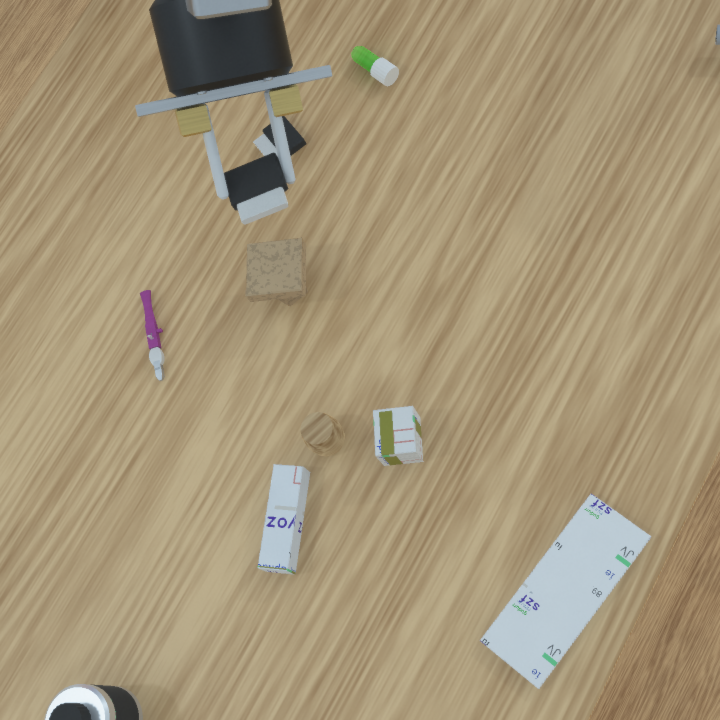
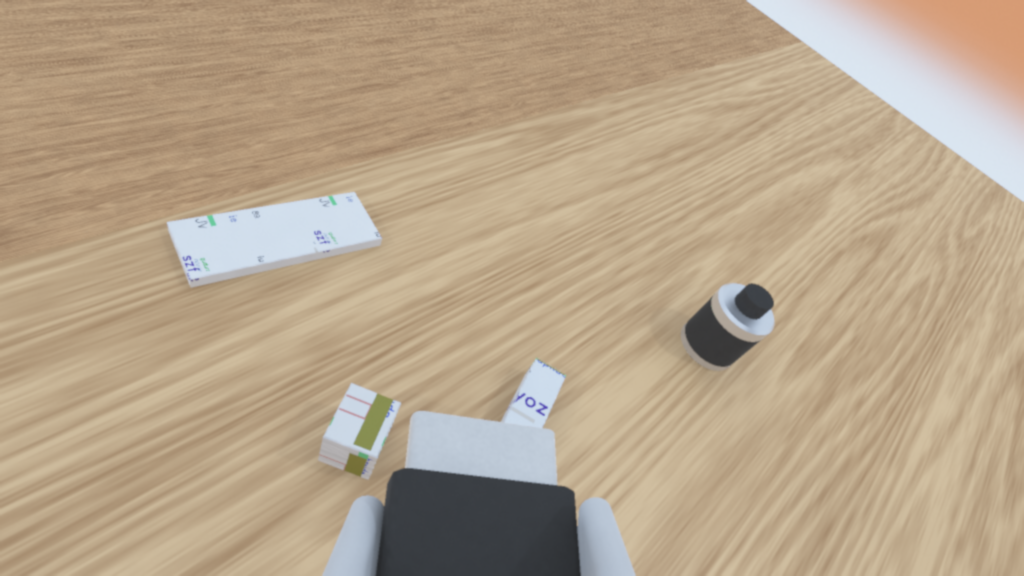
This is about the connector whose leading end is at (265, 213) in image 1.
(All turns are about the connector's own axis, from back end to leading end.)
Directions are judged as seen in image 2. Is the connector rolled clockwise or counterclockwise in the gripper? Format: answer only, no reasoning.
clockwise
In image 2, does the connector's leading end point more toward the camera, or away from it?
away
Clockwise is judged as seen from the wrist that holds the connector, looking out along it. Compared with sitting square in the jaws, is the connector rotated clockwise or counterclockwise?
clockwise
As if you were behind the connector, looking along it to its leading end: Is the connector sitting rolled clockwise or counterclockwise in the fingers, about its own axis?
clockwise
